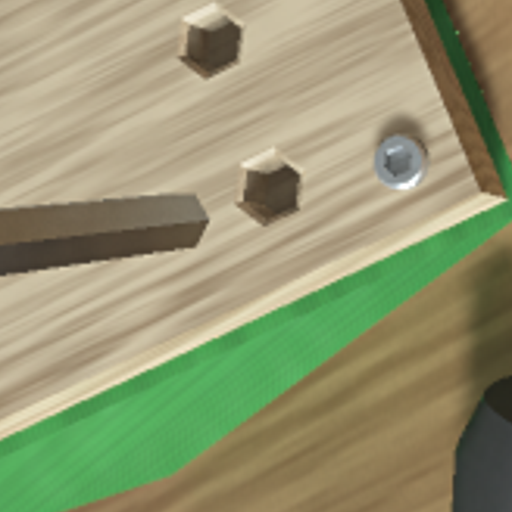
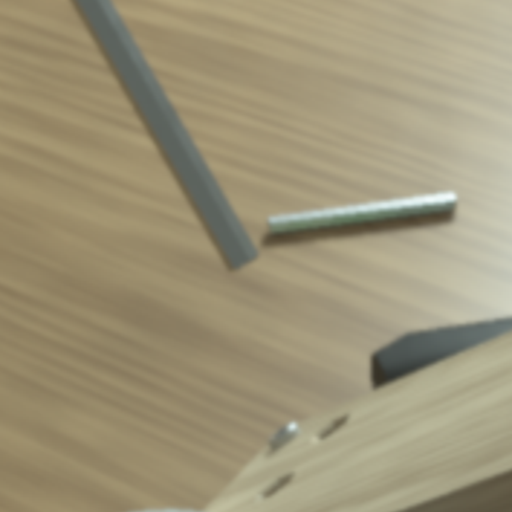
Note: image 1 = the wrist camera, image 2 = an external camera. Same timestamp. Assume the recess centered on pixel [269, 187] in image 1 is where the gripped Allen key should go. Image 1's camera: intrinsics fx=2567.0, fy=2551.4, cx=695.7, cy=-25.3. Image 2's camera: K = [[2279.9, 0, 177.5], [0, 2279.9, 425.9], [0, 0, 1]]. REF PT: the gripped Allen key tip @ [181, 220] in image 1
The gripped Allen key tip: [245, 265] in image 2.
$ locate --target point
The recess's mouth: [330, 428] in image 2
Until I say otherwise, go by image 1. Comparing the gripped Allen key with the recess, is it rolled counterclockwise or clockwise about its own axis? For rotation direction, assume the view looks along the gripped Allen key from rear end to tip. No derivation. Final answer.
clockwise
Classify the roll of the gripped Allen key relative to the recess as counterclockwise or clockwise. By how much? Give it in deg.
clockwise, 23°
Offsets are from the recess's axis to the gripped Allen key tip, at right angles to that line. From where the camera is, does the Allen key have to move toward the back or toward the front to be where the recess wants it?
back
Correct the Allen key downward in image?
No
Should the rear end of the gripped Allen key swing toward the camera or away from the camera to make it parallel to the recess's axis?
away
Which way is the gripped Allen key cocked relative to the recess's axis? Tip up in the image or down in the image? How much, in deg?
up, 5°
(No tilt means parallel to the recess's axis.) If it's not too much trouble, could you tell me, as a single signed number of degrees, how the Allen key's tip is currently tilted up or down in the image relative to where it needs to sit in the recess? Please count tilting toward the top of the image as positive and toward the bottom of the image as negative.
+5°
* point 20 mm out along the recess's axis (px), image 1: [180, 168]
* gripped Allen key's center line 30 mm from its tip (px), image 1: [27, 238]
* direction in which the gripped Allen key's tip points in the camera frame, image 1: [0.16, 0.05, 0.99]
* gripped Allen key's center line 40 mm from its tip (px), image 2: [100, 17]
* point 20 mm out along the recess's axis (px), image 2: [249, 314]
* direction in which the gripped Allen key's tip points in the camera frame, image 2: [0.51, 0.86, 0.09]
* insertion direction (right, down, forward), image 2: [0.58, 0.80, 0.17]
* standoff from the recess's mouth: 25.5 mm
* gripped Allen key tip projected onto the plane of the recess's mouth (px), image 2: [347, 409]
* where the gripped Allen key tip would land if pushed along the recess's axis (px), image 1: [295, 238]
